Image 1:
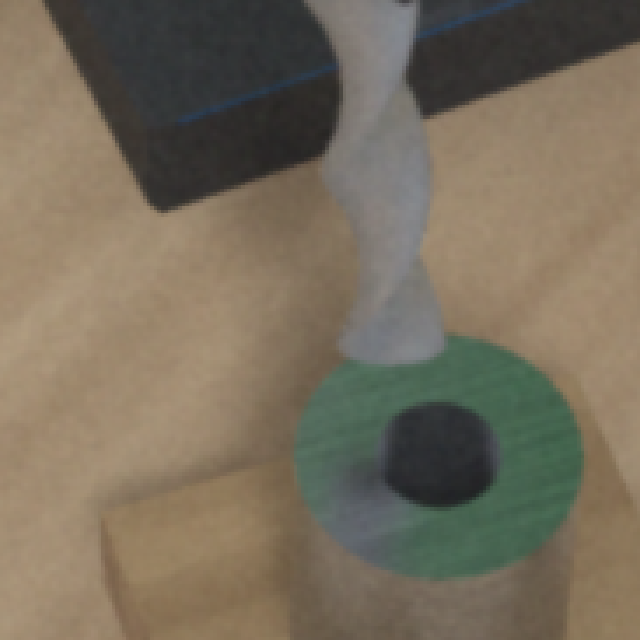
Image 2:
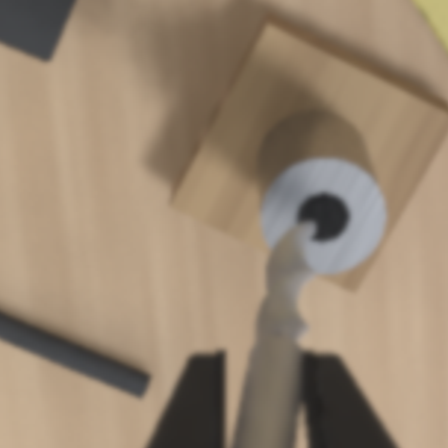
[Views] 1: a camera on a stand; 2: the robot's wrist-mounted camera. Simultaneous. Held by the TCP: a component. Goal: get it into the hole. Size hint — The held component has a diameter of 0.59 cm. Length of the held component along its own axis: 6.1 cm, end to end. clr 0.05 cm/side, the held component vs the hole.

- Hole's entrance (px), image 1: [438, 454]
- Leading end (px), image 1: [391, 345]
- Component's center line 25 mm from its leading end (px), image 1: [364, 48]
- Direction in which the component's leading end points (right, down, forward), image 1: [0.09, 0.58, 0.81]
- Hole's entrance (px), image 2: [323, 217]
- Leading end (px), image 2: [295, 237]
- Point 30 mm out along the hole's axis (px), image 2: [341, 315]
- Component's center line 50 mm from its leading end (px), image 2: [265, 436]
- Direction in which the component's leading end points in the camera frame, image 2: [0.11, -0.14, 0.98]
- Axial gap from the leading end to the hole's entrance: 6.9 mm
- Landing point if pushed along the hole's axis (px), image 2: [293, 217]
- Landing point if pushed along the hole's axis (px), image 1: [388, 413]
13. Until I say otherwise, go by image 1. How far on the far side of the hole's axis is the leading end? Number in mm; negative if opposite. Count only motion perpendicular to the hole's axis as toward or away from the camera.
2.5
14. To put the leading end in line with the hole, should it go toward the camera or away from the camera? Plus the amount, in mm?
Toward, 2.5 mm
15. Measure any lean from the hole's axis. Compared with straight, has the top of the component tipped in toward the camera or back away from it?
It has tipped 4 degrees back away from the camera.
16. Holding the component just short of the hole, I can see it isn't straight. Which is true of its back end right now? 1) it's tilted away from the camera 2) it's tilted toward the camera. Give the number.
1
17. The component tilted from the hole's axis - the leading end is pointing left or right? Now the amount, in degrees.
Right, 5°
